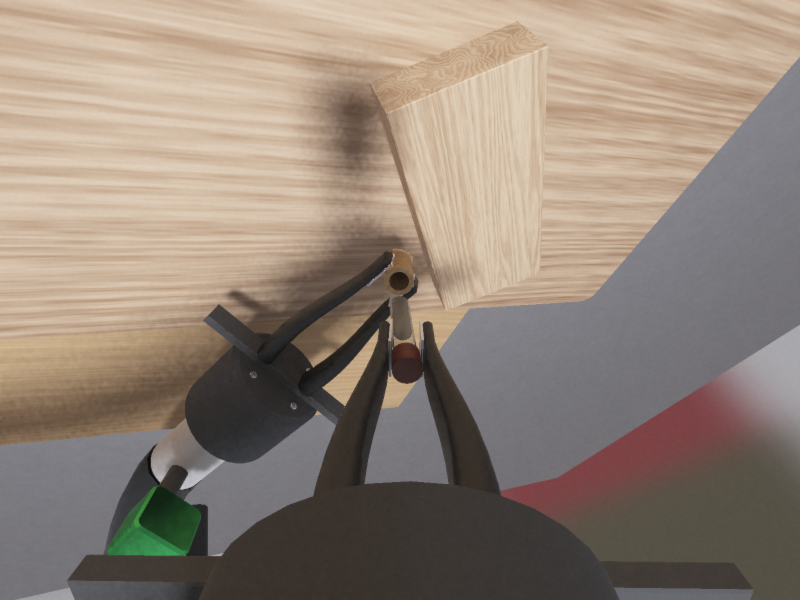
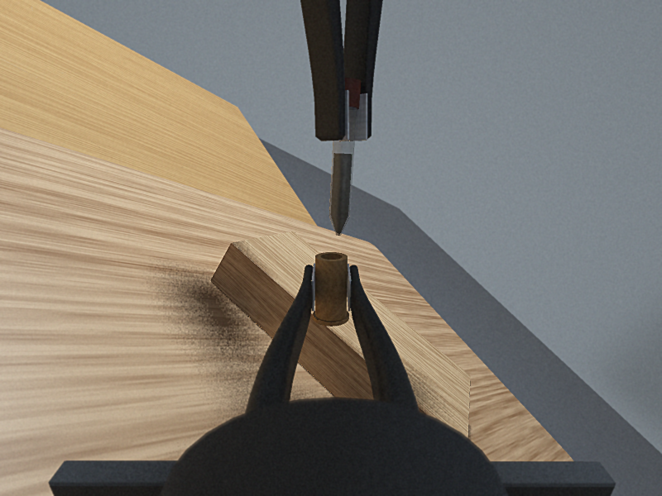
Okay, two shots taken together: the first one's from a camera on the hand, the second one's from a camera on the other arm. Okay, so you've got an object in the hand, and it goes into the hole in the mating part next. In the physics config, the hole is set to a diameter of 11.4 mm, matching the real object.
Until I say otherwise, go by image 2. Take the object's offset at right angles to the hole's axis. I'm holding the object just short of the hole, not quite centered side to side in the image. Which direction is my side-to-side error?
Rightward.
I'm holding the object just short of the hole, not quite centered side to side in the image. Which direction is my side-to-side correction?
Leftward.
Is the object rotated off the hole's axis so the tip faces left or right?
left
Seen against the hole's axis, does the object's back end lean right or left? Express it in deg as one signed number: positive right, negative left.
2.6
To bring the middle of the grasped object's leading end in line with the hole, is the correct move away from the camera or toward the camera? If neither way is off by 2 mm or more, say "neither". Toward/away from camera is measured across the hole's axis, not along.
away
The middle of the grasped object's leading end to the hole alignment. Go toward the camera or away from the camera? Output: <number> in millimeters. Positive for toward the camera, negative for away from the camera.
-3.7
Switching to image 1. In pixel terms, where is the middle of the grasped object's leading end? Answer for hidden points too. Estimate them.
(398, 297)
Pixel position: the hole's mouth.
(399, 281)
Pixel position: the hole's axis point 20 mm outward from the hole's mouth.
(399, 294)
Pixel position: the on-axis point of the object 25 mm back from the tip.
(401, 318)
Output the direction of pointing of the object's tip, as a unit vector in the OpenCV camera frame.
[-0.05, -0.41, 0.91]
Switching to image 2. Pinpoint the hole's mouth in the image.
(331, 256)
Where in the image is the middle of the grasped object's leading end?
(338, 234)
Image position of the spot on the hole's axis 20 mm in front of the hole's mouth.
(331, 218)
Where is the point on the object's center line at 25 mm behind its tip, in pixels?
(341, 184)
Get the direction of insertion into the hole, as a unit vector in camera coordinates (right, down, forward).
[-0.01, 0.97, 0.26]
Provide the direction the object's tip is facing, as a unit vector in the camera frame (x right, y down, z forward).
[-0.05, 0.97, 0.25]
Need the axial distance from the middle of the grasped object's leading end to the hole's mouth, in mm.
12.4
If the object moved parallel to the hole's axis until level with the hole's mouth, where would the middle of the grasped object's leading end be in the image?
(338, 258)
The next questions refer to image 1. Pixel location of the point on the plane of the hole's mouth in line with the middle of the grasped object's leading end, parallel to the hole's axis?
(398, 289)
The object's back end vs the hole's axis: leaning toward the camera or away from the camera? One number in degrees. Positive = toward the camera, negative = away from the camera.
-1.5
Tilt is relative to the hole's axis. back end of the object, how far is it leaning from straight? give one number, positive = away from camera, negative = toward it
+1.5°
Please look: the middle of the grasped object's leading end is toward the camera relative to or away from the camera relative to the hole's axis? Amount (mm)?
5.0 mm away
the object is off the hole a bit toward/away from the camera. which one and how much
away, 5.0 mm
